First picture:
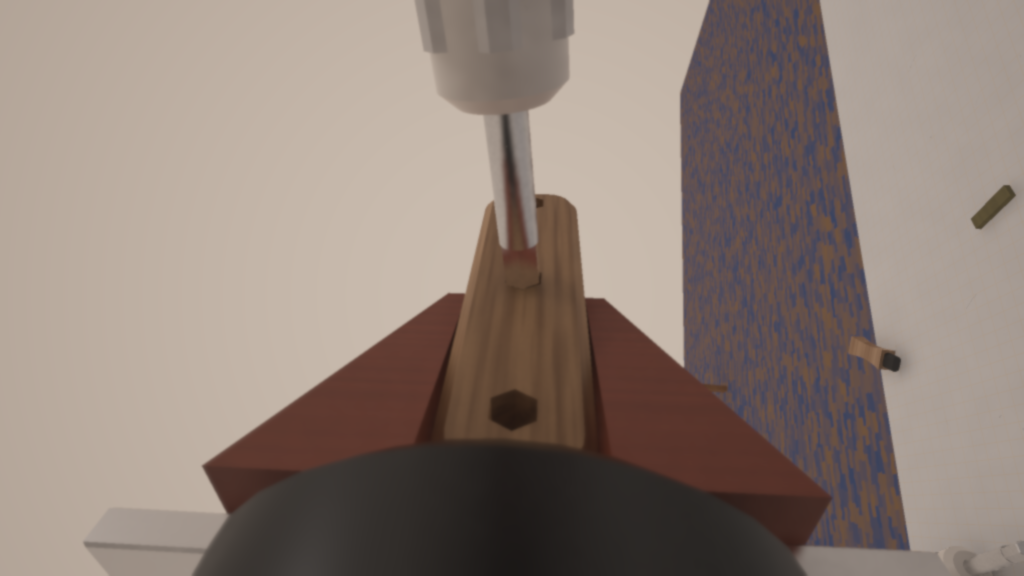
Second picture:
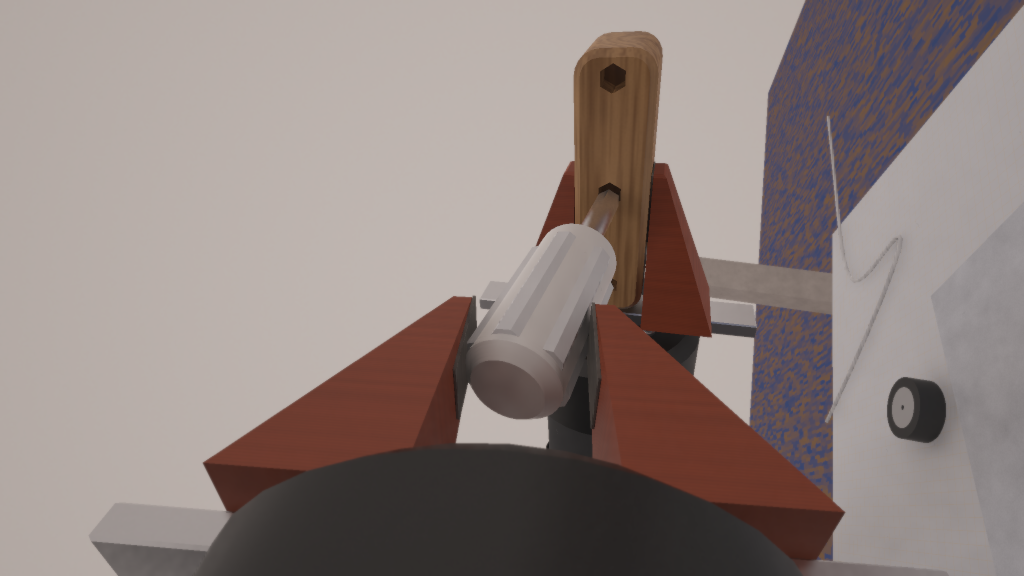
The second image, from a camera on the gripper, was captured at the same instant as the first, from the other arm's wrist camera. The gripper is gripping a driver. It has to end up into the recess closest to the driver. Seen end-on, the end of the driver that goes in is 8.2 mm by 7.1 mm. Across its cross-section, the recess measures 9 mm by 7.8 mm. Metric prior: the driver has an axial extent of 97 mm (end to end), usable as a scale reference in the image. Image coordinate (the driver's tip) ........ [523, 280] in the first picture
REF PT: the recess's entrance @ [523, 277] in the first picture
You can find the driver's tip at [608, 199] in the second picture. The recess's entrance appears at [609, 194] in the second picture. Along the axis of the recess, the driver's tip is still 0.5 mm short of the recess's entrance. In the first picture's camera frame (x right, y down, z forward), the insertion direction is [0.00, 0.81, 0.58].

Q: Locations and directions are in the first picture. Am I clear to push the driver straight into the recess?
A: Not yet. Swing the driver's back end 6° right, pivoting on its leading end. Move the driver 1.7 mm farther from the camera. Then guide it straight in.
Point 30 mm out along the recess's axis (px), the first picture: [525, 144]
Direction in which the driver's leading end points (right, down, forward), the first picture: [0.09, 0.81, 0.58]
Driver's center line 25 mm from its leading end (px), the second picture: [591, 232]
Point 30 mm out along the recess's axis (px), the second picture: [596, 235]
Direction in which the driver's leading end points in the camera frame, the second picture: [0.36, -0.56, 0.75]
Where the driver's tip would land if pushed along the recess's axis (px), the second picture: [609, 199]
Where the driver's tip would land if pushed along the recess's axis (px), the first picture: [523, 282]
